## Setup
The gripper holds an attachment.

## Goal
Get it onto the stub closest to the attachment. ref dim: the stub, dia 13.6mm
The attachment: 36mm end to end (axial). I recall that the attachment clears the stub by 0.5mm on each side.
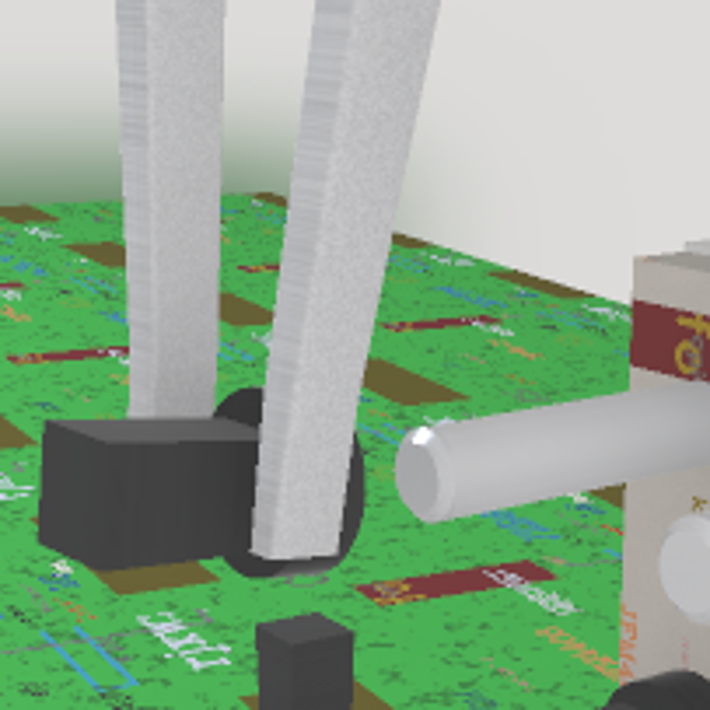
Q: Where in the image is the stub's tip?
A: [416, 477]

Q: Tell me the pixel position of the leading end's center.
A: [310, 480]

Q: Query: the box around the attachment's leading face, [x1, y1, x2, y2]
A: [256, 386, 367, 573]

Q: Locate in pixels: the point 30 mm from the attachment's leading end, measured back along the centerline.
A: [116, 491]

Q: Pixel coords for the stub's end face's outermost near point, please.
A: [437, 473]

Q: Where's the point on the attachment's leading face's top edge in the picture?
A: [299, 386]

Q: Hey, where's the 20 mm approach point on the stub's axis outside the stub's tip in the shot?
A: [297, 500]

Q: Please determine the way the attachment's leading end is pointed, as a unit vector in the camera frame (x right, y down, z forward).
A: [0.75, -0.07, 0.66]

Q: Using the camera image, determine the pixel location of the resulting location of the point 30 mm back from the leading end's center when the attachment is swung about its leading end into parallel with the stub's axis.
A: [113, 516]

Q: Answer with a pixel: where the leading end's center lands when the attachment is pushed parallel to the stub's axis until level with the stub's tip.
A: [416, 460]

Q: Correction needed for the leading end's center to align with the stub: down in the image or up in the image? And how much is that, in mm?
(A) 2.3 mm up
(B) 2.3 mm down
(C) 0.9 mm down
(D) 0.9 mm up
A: B

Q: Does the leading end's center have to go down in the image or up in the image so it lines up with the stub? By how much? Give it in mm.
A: Down, 2.3 mm

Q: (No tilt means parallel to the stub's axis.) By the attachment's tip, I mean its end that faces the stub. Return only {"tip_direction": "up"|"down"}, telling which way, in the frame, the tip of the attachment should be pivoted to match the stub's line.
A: {"tip_direction": "up"}

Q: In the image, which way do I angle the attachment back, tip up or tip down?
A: Tip up

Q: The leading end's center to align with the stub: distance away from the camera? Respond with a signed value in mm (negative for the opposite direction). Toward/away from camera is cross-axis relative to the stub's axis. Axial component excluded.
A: 0.9

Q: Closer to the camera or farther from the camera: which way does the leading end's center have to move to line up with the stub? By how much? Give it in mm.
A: Farther, 0.9 mm

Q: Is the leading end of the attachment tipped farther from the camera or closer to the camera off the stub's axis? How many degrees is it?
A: Farther, 3°

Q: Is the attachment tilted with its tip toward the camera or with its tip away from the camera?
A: It's tilted 3° with its tip away from the camera.
